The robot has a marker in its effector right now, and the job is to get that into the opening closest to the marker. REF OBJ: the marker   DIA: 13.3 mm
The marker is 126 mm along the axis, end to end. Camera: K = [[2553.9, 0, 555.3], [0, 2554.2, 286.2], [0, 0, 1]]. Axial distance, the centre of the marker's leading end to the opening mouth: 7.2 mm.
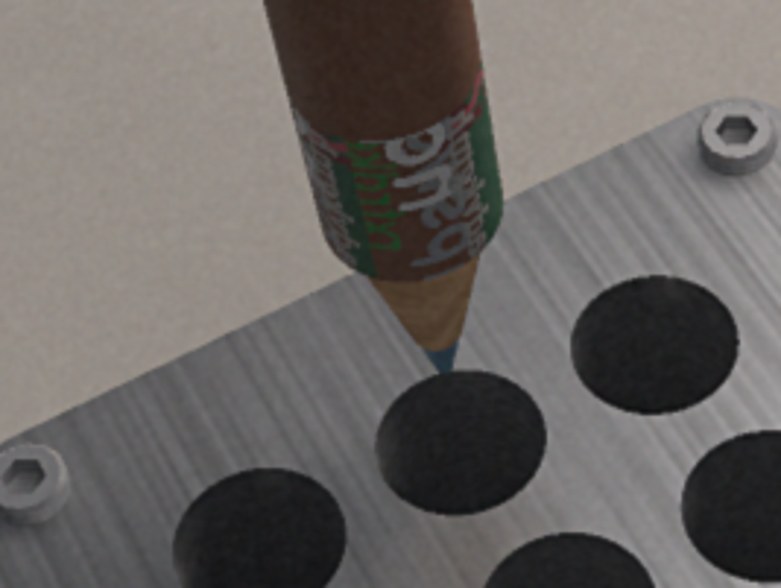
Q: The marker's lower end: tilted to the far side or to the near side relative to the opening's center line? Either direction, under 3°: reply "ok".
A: ok
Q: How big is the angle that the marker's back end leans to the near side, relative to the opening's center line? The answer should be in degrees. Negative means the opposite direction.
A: 0
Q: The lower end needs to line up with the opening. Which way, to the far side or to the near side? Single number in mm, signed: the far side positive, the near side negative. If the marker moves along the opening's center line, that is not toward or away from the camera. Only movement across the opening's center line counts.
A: -2
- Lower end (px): [444, 366]
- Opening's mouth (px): [460, 441]
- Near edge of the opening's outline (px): [475, 513]
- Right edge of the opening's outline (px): [545, 423]
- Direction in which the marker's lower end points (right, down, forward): [0.08, 0.58, 0.81]
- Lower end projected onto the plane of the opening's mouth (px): [454, 416]
